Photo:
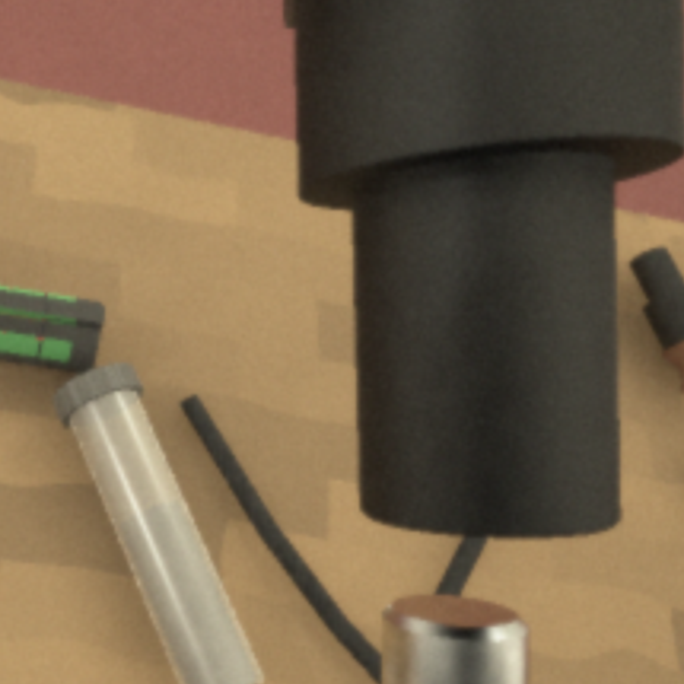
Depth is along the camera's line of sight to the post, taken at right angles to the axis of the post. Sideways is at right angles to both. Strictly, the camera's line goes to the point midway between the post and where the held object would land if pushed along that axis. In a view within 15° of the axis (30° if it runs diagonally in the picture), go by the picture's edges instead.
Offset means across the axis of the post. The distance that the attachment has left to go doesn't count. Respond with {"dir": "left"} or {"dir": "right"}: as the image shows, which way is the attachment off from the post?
{"dir": "right"}

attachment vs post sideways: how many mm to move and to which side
1.4 mm, left
